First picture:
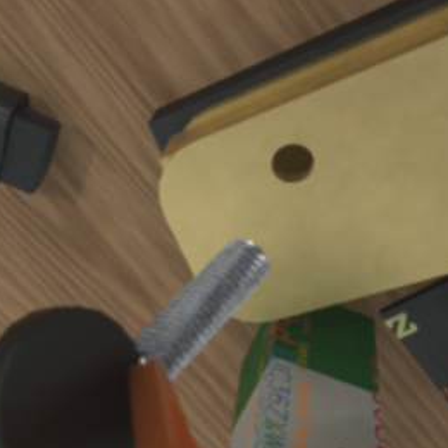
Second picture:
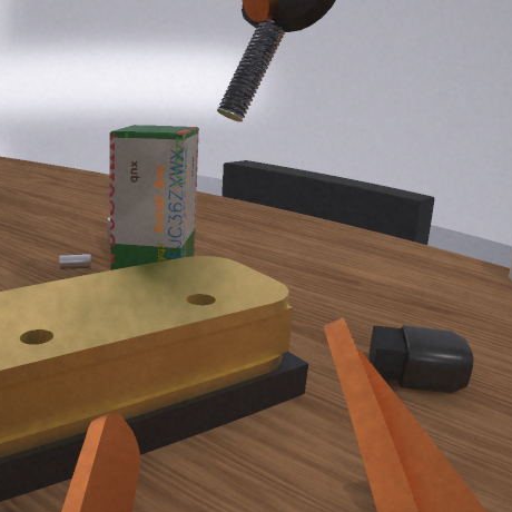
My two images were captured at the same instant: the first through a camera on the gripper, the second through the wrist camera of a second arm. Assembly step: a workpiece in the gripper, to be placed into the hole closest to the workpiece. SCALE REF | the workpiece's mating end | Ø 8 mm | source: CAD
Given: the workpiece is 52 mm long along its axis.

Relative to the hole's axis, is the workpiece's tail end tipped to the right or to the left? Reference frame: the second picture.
Right

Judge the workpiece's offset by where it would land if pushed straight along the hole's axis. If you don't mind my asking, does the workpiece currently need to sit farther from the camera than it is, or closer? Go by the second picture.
farther

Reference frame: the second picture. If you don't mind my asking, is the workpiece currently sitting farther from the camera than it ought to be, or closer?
closer

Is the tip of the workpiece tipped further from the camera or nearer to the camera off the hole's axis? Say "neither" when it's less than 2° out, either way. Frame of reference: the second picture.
Nearer

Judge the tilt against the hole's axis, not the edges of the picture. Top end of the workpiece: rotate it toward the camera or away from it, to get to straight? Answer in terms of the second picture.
Toward

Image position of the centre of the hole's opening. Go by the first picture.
x=292, y=163

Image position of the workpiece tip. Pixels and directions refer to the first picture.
x=248, y=258

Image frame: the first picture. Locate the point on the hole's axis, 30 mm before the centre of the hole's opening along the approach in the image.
x=284, y=224

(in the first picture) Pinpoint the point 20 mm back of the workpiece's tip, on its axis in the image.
x=176, y=335

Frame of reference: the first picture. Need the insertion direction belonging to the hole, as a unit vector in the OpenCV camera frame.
[0.28, -0.56, 0.78]

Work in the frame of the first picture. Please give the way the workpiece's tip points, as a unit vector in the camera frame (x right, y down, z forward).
[0.63, -0.60, 0.50]

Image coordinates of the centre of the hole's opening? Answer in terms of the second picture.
x=200, y=299

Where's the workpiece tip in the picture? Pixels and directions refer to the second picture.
x=229, y=116

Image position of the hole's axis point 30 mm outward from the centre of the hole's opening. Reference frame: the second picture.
x=204, y=203

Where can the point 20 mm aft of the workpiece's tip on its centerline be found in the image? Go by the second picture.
x=259, y=52

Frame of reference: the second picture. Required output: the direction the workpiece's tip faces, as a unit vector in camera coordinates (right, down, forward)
[-0.41, 0.90, 0.15]

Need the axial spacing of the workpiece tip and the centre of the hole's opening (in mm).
56

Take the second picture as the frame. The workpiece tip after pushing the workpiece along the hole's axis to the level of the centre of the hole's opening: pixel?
x=219, y=307

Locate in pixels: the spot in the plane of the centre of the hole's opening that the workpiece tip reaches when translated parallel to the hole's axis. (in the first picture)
x=273, y=133
